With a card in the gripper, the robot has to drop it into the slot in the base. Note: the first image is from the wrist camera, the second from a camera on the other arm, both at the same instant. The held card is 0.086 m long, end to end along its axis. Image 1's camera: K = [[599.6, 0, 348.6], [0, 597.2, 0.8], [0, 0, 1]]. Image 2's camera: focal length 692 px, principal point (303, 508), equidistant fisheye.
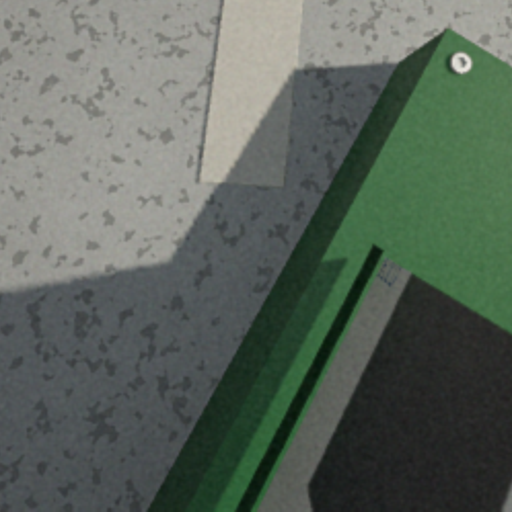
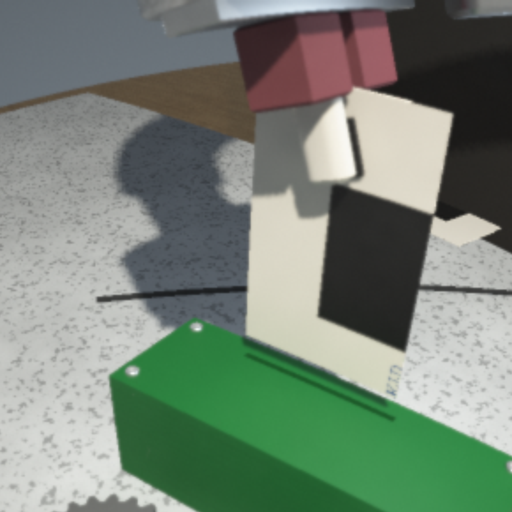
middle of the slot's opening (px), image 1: (299, 401)
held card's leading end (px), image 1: (304, 421)
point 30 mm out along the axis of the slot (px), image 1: (320, 492)
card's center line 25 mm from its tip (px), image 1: (325, 507)
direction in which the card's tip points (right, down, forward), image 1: [-0.17, 0.27, 0.95]
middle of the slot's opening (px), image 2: (316, 385)
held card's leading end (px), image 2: (318, 364)
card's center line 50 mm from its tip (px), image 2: (335, 215)
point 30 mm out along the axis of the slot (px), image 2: (325, 303)
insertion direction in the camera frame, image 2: [-0.08, 0.68, 0.73]
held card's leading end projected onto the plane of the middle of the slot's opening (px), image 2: (315, 385)
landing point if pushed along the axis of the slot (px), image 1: (300, 402)
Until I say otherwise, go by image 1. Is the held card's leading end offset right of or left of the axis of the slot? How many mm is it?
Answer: right, 0.1 mm
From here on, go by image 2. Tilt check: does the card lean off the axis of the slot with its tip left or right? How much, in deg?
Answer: left, 0.3°
